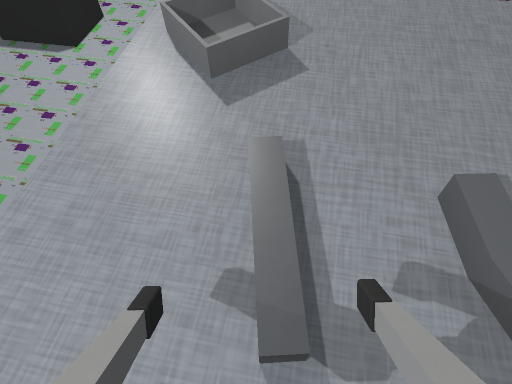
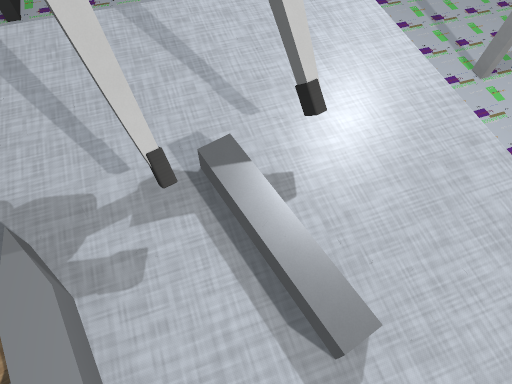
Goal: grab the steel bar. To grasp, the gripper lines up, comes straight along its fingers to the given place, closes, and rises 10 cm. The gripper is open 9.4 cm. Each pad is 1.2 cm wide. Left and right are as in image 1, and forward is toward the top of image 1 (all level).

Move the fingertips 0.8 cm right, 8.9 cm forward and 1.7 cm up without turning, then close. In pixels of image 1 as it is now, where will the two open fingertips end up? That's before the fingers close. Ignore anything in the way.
(193, 141) and (350, 135)

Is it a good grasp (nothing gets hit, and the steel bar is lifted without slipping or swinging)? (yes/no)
no

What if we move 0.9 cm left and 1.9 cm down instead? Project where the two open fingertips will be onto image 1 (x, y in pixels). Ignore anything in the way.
(154, 311) and (331, 305)

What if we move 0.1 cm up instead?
(161, 299) and (357, 292)

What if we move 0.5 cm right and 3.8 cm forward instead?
(183, 230) and (354, 224)

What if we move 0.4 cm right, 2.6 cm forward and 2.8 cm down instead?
(188, 271) and (346, 266)
